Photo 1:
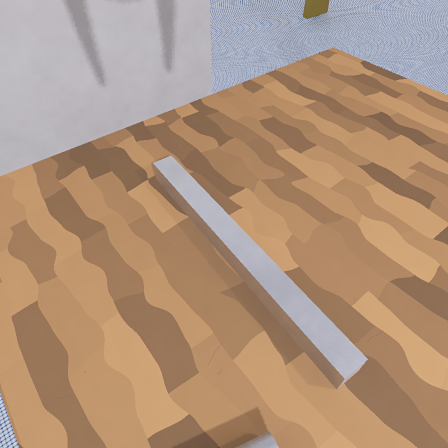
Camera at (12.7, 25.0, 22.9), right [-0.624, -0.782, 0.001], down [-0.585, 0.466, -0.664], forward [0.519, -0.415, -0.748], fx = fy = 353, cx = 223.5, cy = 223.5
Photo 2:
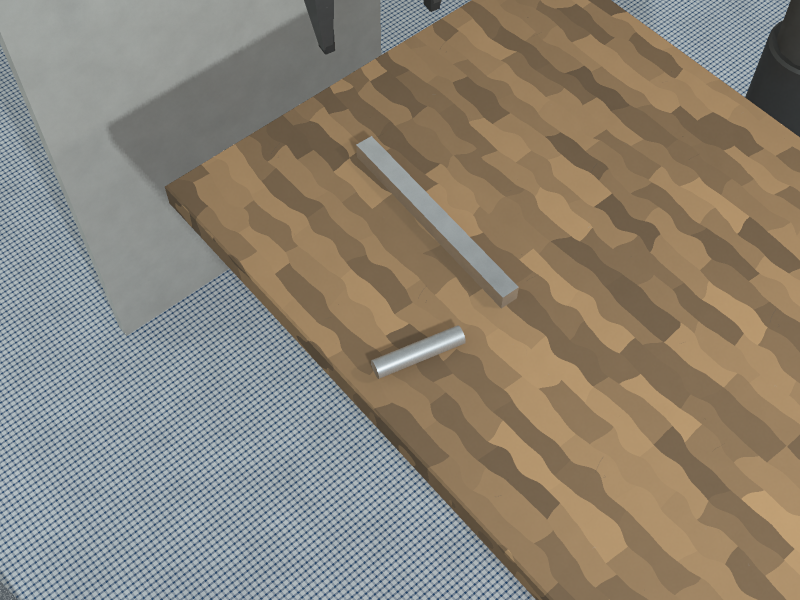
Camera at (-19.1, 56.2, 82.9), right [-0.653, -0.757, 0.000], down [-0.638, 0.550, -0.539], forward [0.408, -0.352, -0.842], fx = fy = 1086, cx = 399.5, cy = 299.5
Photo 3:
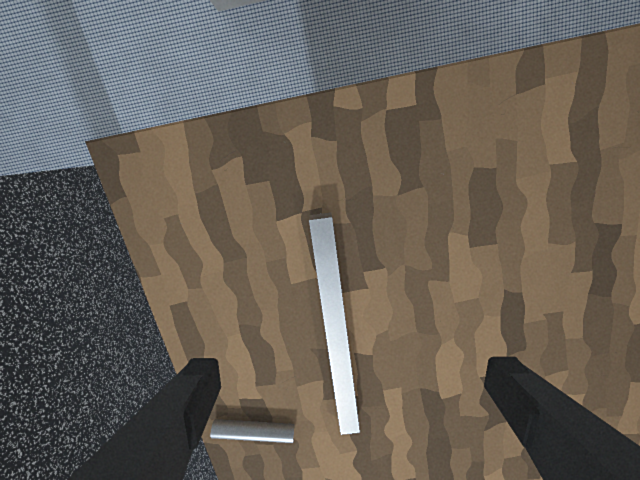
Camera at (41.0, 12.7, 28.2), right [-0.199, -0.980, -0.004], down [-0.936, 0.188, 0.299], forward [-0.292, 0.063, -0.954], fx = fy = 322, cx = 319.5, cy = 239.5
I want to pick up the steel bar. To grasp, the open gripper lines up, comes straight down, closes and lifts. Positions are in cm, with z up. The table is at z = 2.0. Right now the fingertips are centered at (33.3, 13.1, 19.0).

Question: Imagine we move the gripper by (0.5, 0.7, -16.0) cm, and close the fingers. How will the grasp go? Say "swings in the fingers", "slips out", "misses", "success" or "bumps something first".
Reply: swings in the fingers

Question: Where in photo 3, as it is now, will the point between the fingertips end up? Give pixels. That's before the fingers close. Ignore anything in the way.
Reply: (324, 232)

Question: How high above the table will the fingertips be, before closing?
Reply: 1.1 cm

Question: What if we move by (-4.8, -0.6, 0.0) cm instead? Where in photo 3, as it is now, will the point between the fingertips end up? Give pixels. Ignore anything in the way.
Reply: (388, 472)

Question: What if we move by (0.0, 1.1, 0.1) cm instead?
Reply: (322, 380)

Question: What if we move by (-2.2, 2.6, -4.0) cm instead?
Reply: (298, 360)

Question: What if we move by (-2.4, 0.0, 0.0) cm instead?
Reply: (363, 427)
